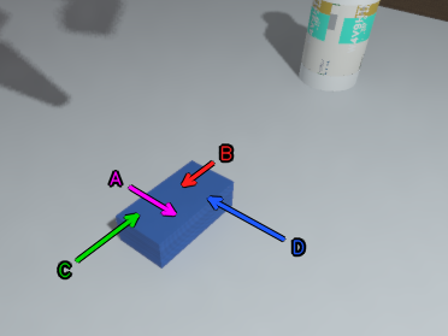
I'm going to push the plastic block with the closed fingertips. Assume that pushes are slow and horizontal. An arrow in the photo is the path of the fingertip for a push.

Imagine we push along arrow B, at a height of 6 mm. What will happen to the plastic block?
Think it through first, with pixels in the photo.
The push goes from (212, 163) to (183, 184).
In the photo, it goes mostly left.
The center of mass is at (177, 210). Projected to the push's height, it's at (178, 215).
The push's line passes above the center of mass.
Pushing left, above the center of mass, turns it counterclockwise.
Answer: It slides, and turns counterclockwise by about 10° (seen from above).
